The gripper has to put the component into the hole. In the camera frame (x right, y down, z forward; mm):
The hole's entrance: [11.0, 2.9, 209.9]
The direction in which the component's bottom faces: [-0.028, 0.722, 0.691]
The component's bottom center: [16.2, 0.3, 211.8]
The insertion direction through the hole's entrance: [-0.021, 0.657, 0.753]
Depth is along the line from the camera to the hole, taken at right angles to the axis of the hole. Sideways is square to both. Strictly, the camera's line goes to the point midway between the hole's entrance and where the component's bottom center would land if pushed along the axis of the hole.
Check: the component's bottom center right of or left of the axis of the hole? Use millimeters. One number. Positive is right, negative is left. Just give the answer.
5
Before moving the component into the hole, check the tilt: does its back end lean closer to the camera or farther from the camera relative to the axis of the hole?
farther
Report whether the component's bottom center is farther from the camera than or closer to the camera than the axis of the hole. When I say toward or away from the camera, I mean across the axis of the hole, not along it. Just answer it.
farther
